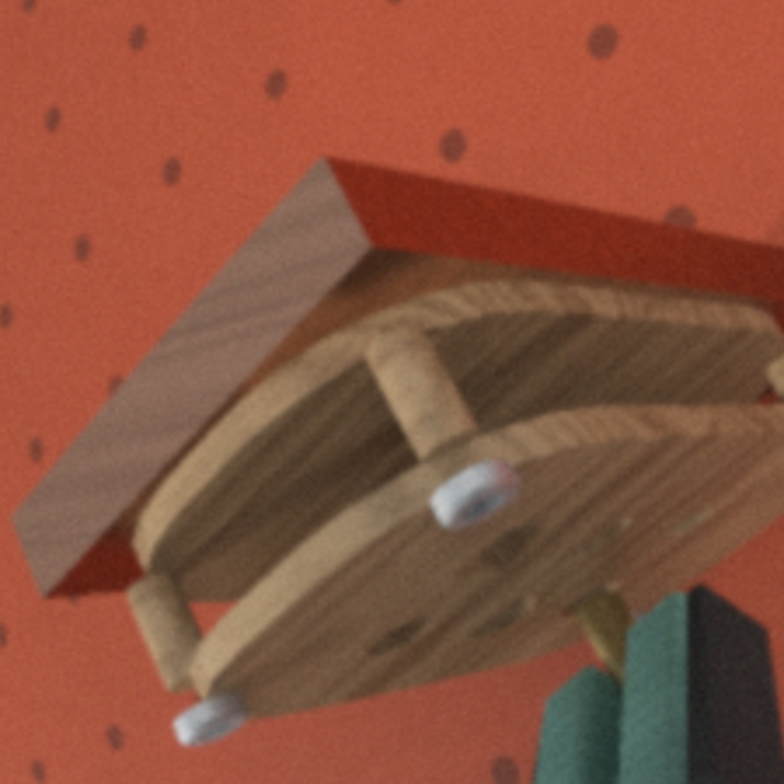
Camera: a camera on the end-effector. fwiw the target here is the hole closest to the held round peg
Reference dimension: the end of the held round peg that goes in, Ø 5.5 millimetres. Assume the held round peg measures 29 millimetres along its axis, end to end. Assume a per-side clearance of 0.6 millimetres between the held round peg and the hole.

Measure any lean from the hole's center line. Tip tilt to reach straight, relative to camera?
7° toward the camera.

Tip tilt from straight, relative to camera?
7° away from the camera.

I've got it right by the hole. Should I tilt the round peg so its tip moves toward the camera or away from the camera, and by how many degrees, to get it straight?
Tip toward the camera, 7°
